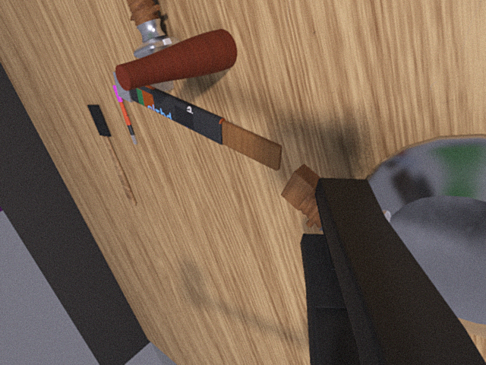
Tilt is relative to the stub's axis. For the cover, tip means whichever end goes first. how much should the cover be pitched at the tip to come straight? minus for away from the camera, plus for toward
-13.5°

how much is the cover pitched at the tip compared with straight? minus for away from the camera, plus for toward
+13.5°

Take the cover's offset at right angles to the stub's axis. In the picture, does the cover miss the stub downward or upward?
It misses downward in the picture.

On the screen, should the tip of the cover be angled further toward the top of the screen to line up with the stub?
No
